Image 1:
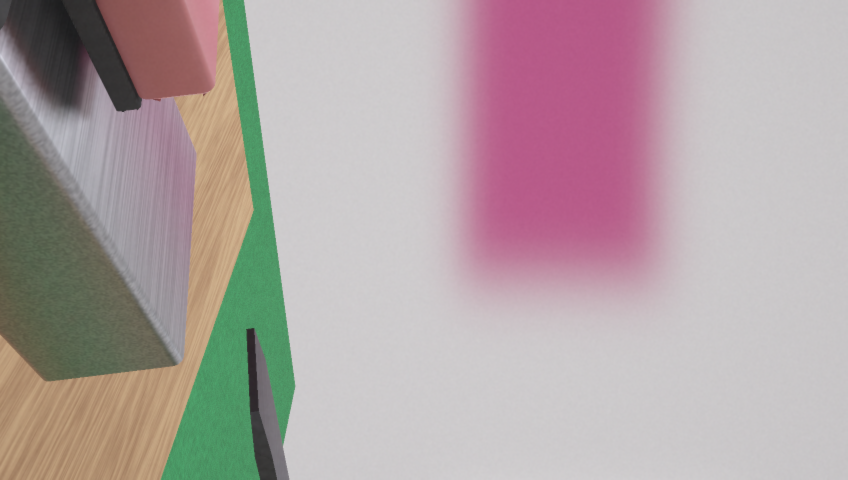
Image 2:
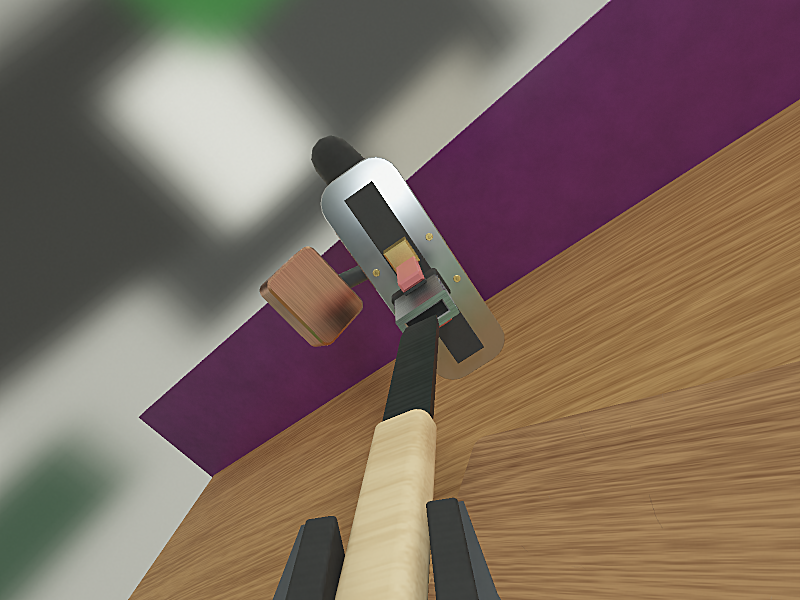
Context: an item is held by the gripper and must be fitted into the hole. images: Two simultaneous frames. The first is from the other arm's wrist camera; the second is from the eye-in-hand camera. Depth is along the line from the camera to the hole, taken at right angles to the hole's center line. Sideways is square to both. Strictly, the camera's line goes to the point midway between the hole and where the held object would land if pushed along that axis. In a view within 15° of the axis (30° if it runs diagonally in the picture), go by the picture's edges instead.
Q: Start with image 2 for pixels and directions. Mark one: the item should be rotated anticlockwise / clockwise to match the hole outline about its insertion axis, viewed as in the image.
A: anticlockwise
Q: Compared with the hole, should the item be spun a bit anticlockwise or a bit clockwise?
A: anticlockwise
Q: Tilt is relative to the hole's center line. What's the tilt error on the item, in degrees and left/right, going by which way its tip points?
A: 10° right
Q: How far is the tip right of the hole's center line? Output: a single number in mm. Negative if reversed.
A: -3
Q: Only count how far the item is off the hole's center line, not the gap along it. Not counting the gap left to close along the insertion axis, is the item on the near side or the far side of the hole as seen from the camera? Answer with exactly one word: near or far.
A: near
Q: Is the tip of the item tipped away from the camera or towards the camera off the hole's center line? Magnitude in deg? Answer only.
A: Towards, 8°
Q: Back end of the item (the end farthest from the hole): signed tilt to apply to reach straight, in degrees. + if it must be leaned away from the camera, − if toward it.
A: -8°
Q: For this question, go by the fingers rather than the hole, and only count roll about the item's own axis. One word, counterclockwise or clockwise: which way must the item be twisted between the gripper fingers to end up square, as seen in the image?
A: clockwise
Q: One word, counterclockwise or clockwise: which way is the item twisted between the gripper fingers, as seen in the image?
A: counterclockwise
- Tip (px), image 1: (252, 368)
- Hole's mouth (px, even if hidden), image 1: (125, 254)
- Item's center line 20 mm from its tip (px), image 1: (271, 456)
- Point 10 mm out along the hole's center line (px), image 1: (155, 303)
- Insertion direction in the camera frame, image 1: [-0.05, -0.58, -0.81]
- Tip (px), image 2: (421, 322)
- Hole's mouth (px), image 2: (427, 317)
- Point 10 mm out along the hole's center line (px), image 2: (429, 323)
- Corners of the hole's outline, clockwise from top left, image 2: (406, 323), (441, 300), (448, 310), (413, 334)
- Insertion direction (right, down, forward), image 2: [-0.03, -0.25, 0.97]
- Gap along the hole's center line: 27 mm
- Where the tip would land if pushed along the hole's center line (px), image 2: (417, 305)
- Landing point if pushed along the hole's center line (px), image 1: (196, 252)
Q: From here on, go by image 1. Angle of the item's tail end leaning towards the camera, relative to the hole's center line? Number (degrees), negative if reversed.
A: 9
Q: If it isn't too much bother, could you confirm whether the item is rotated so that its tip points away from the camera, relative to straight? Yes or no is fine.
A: Yes
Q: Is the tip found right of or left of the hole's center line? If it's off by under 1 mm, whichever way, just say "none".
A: Right
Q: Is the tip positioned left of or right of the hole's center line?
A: Right
